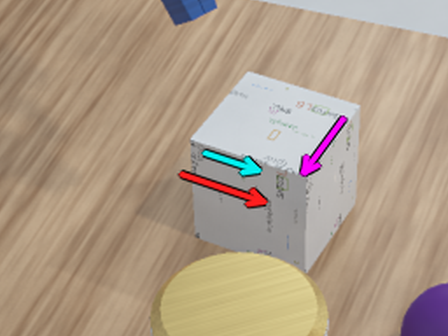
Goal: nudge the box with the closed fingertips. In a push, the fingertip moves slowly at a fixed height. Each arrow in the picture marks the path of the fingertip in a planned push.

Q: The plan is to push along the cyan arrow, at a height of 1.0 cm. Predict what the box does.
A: It slides, and turns clockwise by about 15° (seen from above).
